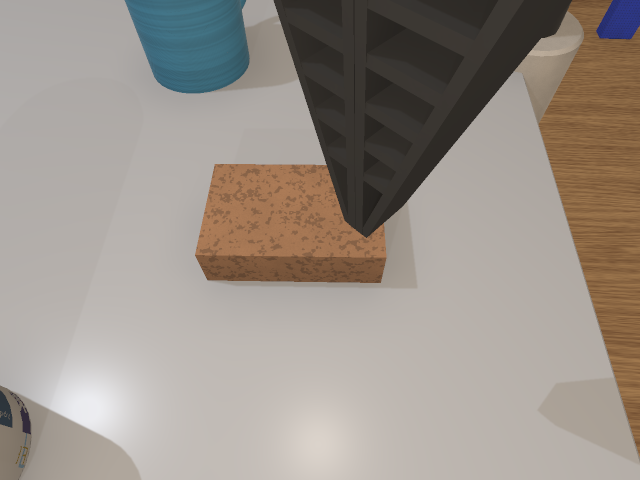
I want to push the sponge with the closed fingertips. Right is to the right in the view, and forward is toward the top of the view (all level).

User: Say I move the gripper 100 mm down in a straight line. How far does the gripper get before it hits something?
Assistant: All the way
